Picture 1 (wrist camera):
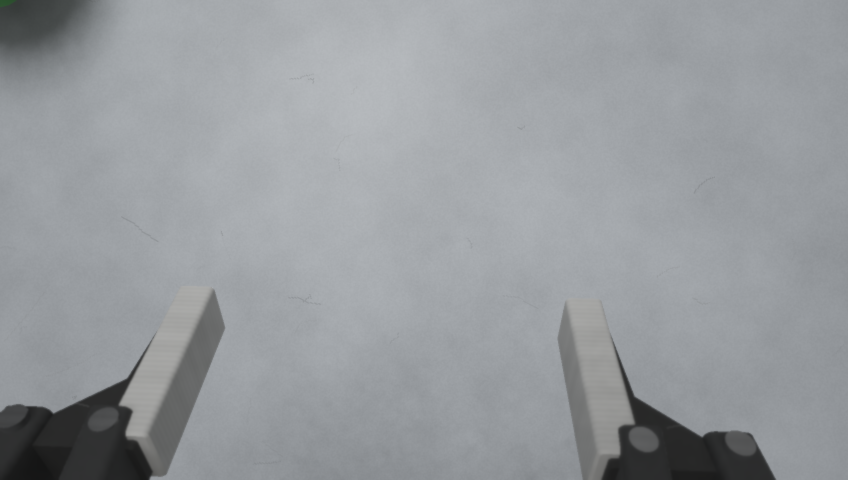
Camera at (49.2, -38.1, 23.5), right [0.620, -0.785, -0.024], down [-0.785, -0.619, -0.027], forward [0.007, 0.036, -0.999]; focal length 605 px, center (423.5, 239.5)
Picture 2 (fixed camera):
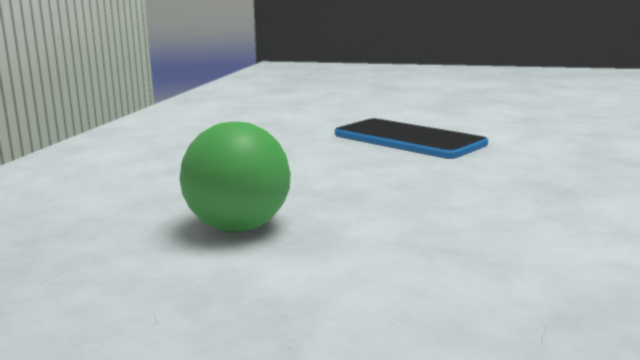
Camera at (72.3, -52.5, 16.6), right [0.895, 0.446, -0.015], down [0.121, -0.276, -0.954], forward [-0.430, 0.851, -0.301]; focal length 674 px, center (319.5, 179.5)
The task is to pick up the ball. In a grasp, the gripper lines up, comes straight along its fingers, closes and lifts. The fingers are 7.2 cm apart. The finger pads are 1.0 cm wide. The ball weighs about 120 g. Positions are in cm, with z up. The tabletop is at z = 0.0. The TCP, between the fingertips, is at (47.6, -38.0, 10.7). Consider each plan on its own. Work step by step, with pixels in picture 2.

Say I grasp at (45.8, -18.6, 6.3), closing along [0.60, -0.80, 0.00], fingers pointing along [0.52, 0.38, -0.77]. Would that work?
Open fingertips: (189, 126) and (188, 152)
Their height above the table: 6.3 cm
Way in: clear.
Between the pads: nothing. They close 0.3 cm short of it.
Answer: No

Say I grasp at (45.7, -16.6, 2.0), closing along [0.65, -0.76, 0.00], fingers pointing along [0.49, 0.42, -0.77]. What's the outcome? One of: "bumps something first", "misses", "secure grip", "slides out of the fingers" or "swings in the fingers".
Open fingertips: (205, 177) and (215, 209)
Their height above the table: 2.0 cm
Way in: a finger hits the ball at (190, 172).
Answer: bumps something first
